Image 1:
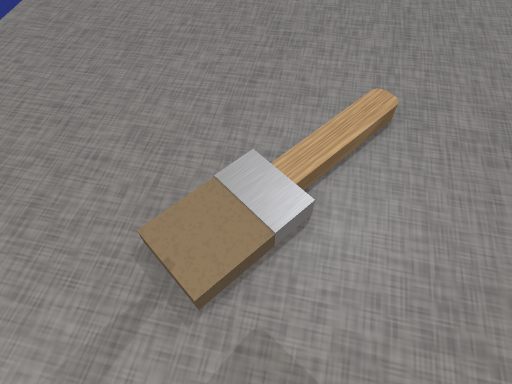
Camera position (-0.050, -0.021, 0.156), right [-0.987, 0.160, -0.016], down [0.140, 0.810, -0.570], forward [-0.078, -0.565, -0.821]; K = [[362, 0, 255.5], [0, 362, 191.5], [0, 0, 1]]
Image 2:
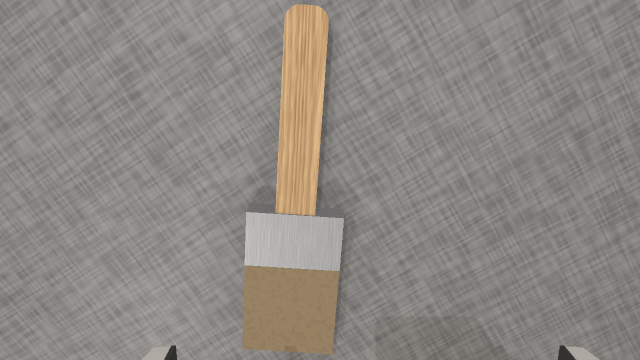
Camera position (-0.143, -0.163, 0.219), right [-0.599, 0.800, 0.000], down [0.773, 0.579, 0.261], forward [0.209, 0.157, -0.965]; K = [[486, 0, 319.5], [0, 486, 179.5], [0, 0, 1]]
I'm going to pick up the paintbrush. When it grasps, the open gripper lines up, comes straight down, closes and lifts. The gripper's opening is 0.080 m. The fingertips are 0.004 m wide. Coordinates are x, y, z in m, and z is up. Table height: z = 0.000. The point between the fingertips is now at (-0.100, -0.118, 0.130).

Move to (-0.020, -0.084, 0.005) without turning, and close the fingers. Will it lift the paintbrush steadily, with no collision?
No.

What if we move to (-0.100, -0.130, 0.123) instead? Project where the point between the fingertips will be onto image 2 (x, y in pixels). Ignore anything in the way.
(321, 304)

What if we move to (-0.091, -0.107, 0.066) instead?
(359, 274)

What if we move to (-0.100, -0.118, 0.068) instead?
(351, 238)

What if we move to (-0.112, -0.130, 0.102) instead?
(349, 229)

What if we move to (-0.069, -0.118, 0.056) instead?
(297, 288)
